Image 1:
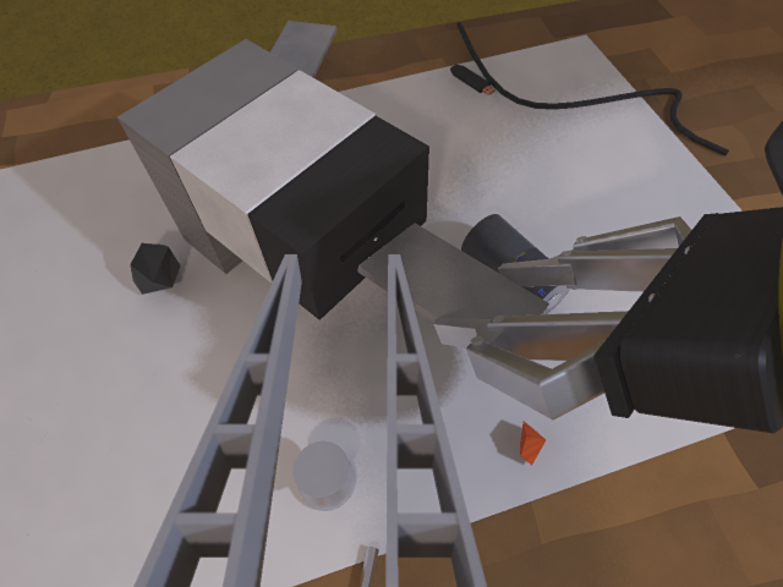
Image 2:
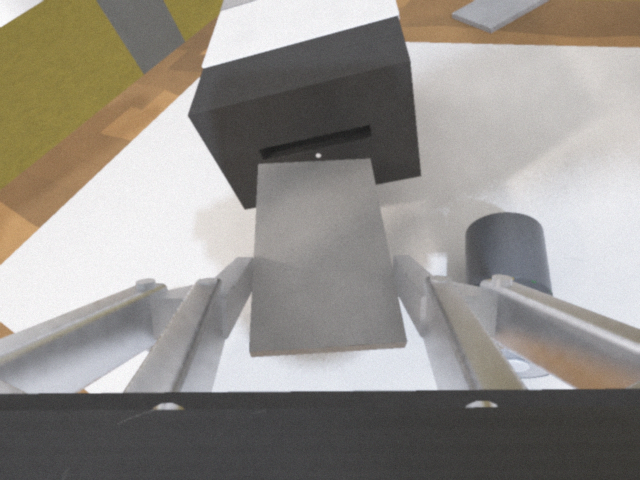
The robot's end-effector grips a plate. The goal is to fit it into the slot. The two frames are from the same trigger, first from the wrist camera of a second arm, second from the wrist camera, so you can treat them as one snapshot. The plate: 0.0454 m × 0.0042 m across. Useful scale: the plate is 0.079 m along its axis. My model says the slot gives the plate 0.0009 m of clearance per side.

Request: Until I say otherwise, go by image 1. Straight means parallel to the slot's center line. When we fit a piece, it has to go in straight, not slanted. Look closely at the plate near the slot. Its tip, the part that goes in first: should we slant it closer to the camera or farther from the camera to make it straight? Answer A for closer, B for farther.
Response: B

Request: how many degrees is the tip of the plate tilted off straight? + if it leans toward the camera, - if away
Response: +3°

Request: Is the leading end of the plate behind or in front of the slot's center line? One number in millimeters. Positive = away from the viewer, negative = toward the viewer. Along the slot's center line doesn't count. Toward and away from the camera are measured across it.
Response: 3

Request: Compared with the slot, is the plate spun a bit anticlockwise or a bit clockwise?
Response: clockwise

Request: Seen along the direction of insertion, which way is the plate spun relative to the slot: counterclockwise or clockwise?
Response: It's spun clockwise.

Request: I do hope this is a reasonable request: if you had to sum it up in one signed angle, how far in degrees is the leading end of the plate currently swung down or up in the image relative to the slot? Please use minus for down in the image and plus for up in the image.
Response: -2°

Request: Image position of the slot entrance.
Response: [374, 231]

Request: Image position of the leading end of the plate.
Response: [387, 246]

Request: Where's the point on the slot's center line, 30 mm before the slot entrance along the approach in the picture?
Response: [421, 262]

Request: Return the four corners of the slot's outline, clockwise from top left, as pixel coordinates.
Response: [340, 257], [405, 199], [405, 207], [342, 264]

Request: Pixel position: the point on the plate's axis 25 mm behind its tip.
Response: [427, 271]

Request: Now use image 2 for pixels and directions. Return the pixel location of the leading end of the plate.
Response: [314, 164]

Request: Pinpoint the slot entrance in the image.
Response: [314, 143]

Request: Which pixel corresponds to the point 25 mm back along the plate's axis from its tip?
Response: [318, 210]

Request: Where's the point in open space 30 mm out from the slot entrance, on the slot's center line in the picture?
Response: [314, 195]

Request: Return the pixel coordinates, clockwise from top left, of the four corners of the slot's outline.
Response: [258, 149], [369, 125], [372, 137], [263, 160]

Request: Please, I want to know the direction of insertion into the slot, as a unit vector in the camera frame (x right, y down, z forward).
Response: [0.00, -0.78, 0.62]

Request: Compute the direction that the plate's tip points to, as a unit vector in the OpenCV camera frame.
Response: [-0.06, -0.79, 0.61]

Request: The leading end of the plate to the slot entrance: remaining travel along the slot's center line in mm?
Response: 9 mm

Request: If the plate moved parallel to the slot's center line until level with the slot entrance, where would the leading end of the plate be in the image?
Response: [314, 150]

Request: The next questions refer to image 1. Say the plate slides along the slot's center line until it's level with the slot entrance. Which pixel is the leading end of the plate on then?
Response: [373, 236]

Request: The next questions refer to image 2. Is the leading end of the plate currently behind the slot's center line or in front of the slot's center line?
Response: behind

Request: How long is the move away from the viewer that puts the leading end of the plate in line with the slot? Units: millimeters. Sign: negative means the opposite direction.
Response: -4
